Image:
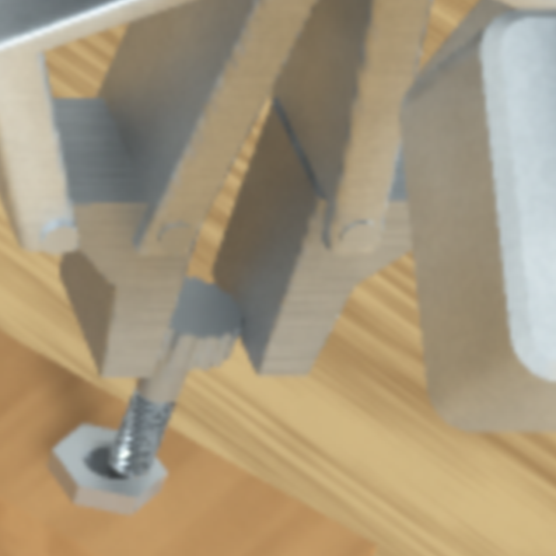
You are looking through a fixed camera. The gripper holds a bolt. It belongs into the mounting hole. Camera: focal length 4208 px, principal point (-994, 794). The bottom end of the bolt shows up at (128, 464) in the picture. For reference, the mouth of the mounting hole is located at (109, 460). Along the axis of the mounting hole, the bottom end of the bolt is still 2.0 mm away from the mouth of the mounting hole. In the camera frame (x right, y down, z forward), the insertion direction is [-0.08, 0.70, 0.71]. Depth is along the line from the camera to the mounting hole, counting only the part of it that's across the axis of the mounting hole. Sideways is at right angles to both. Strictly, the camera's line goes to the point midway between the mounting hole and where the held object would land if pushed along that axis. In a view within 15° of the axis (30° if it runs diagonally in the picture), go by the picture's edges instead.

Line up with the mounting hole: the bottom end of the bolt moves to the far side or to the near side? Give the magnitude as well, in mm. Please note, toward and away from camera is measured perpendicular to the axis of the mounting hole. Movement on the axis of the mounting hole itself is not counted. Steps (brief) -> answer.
Tip at (128, 464), mounting hole at (109, 460)
Gap along the axis ≈ 2.0 mm
Pushed straight in, it lands at (124, 475)
Its miss has a component of 9.9 px to the near side
Scale that way ≈ 4.5 px/mm
Offset = 9.9 / 4.5 = 2.2 mm
=> 2.2 mm to the far side
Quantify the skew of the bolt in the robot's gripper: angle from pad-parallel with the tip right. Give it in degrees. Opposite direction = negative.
-4
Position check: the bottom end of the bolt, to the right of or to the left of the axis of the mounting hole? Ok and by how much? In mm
2.5 mm right
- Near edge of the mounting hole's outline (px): (104, 474)
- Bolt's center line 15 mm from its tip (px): (162, 376)
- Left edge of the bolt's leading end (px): (108, 457)
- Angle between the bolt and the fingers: 5°
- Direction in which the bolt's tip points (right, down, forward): [-0.12, 0.73, 0.67]
